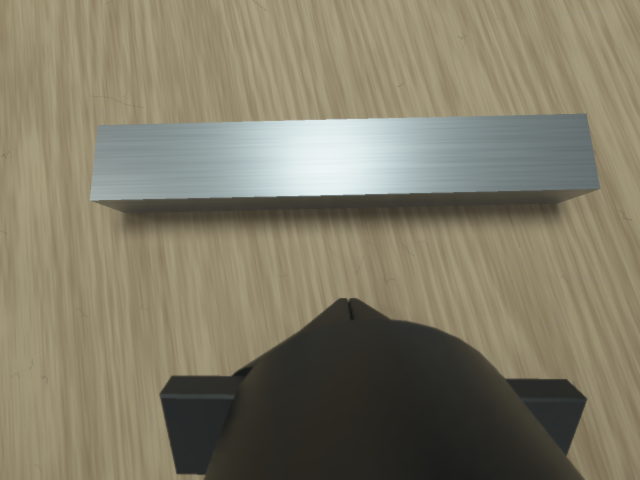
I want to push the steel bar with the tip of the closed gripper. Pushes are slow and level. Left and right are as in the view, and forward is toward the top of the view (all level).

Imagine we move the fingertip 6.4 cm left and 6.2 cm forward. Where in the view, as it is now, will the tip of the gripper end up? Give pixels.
[195, 159]

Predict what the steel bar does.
It slides, and turns clockwise by about 10° (seen from above).

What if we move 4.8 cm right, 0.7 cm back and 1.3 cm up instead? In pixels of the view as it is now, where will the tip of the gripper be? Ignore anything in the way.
[492, 331]

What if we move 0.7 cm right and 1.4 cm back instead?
[365, 344]
